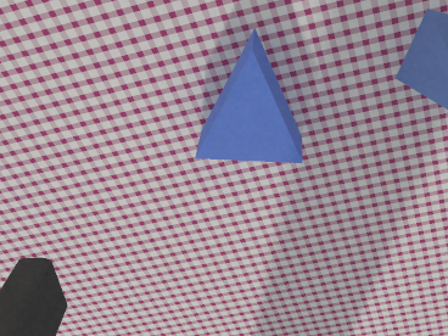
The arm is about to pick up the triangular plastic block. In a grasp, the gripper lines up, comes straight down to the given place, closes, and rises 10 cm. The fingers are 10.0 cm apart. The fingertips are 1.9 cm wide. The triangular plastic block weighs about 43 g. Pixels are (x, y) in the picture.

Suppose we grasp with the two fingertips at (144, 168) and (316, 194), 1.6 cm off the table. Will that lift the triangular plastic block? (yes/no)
no
